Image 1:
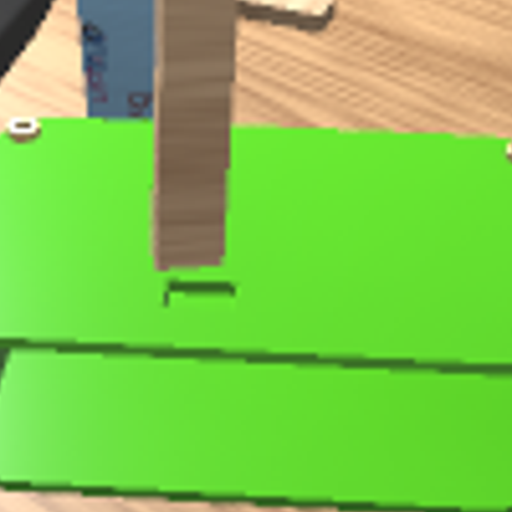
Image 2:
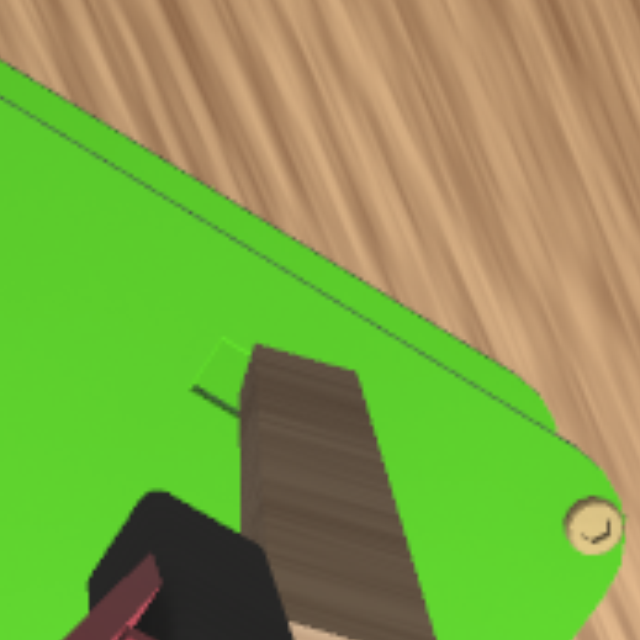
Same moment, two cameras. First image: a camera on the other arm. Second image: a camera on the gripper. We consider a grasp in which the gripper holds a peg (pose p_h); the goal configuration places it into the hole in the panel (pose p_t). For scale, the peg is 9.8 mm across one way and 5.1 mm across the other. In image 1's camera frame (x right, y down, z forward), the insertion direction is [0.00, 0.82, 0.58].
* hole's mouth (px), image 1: (200, 294)
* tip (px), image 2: (297, 382)
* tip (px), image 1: (187, 257)

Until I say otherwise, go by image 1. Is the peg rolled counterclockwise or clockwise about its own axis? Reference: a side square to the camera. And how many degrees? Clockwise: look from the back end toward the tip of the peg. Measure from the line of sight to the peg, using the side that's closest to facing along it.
Unclear from this view: somewhere between 9° clockwise and 19° counterclockwise. I'd look again from closer, or from another side.
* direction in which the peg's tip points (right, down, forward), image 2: [0.12, -0.25, 0.96]
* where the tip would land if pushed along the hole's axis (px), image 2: (287, 355)
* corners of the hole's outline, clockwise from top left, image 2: (223, 340), (311, 393), (280, 440), (192, 387)
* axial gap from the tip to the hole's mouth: 11 mm
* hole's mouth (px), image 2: (251, 390)

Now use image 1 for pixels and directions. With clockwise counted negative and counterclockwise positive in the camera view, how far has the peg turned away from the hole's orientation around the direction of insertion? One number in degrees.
+16°

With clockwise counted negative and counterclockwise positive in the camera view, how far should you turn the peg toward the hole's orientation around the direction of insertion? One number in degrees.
-16°
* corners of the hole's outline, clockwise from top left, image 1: (169, 281), (236, 284), (232, 308), (164, 305)

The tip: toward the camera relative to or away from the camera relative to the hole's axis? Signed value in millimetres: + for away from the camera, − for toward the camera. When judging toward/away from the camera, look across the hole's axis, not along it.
-5
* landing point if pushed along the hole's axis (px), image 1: (189, 315)

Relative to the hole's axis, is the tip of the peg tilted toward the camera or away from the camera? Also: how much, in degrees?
away, 1°
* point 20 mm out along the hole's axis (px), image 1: (196, 188)

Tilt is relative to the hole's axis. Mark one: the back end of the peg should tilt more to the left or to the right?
left

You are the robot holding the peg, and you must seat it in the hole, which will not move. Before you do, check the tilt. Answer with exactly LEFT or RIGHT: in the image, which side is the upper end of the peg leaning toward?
RIGHT
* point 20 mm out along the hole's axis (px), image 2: (267, 445)
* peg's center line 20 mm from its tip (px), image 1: (191, 143)
